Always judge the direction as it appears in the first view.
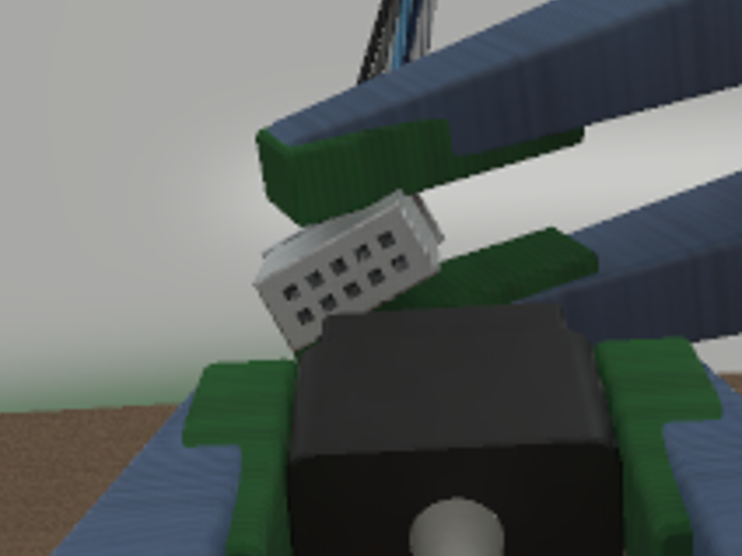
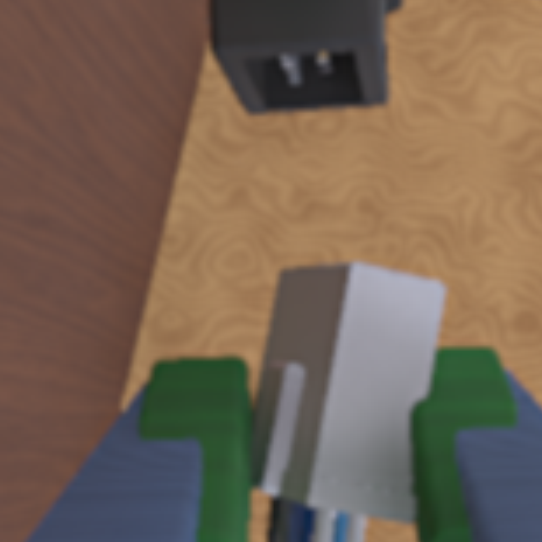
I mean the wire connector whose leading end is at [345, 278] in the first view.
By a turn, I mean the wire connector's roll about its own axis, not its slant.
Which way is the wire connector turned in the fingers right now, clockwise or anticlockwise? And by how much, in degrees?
22 degrees anticlockwise
